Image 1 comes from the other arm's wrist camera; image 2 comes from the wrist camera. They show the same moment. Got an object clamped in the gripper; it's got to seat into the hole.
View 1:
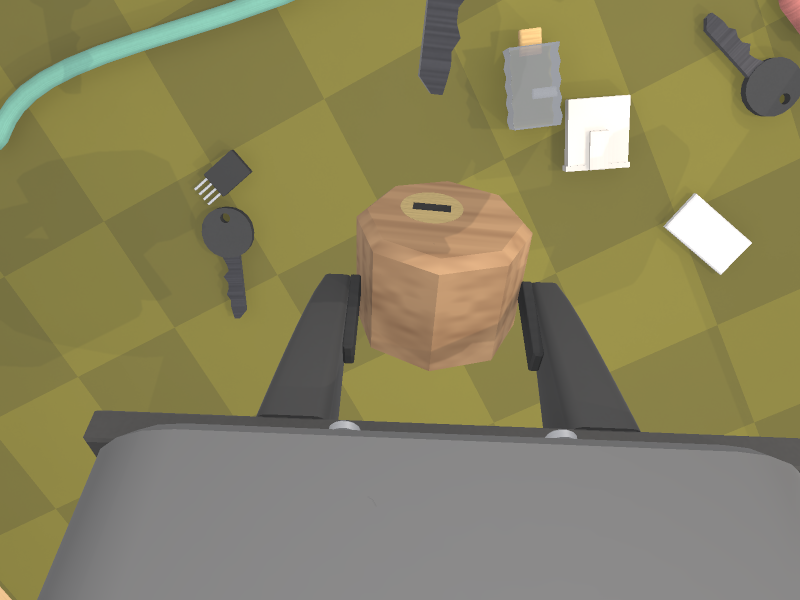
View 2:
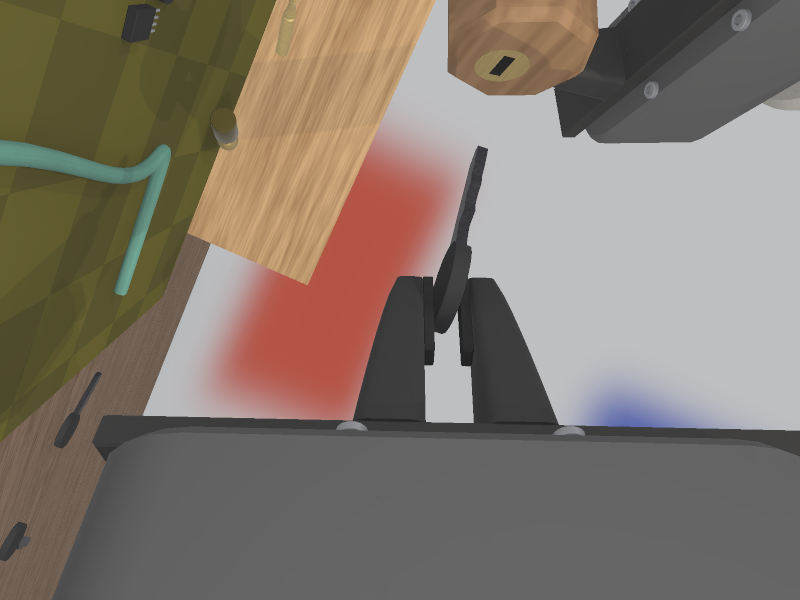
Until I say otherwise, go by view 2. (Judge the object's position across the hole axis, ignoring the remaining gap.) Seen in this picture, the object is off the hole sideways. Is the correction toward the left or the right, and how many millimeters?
Toward the right, 5 mm
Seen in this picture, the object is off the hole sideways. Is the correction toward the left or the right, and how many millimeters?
Toward the right, 5 mm
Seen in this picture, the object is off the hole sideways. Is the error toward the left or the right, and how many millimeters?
Toward the left, 5 mm
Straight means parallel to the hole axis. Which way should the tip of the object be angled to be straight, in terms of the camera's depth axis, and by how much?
Toward the camera, 9°
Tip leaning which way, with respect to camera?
Away from the camera.
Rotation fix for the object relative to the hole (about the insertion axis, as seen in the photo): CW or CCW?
CW
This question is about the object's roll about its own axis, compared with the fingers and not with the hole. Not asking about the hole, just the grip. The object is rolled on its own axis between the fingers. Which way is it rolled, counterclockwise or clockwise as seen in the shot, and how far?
Clockwise, 10°
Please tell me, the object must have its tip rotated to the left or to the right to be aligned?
To the left.
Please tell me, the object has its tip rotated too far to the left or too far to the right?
Too far to the right.
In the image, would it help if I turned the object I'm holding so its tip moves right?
No
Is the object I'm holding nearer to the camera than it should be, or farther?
It's nearer than it should be.
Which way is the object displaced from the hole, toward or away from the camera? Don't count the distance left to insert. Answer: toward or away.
toward
